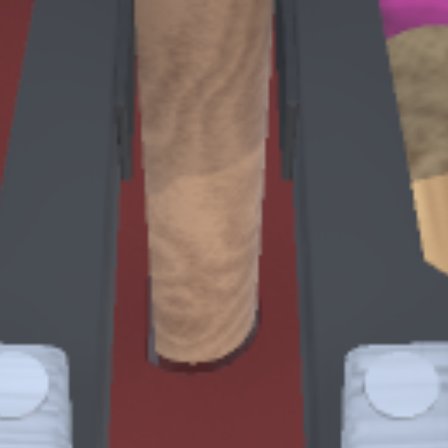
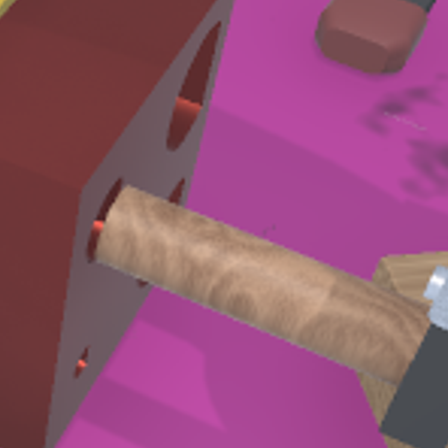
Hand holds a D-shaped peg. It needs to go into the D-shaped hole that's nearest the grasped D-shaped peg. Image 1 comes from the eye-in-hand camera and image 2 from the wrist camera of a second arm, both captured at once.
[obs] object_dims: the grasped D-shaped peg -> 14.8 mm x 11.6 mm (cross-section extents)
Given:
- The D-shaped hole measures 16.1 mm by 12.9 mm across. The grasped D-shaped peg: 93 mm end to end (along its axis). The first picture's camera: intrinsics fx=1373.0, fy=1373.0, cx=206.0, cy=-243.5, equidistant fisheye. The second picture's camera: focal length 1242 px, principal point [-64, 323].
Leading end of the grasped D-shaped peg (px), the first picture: [193, 307]
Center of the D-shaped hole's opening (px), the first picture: [190, 312]
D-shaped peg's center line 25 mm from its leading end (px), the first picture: [191, 194]
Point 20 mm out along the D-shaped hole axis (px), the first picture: [188, 225]
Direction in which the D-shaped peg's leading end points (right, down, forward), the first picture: [0.00, 0.78, 0.63]
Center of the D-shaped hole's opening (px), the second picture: [106, 220]
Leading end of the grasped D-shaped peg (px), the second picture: [113, 223]
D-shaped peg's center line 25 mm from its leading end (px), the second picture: [244, 276]
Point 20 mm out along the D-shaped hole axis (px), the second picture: [209, 261]
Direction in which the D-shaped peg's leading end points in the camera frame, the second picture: [-0.86, -0.40, 0.31]
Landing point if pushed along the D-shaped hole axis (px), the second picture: [106, 220]
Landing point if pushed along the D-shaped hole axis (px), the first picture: [193, 313]
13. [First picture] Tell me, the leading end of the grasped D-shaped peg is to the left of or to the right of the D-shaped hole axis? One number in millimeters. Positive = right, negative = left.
0
